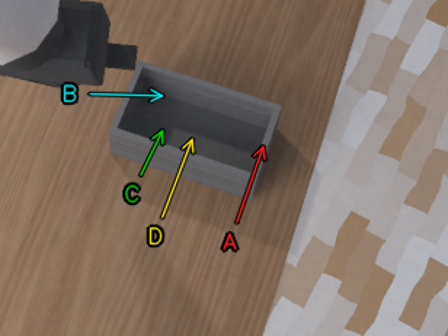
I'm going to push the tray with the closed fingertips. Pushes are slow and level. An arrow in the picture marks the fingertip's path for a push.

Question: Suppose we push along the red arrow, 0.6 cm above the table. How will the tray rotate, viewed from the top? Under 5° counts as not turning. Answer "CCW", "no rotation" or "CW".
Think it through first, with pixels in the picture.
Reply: The push goes from [236, 222] to [263, 147].
In the picture, it goes mostly up.
The center of mass is at [194, 132].
The push's line passes right of the center of mass.
Pushing up, right of the center of mass, turns it counterclockwise.
Answer: CCW
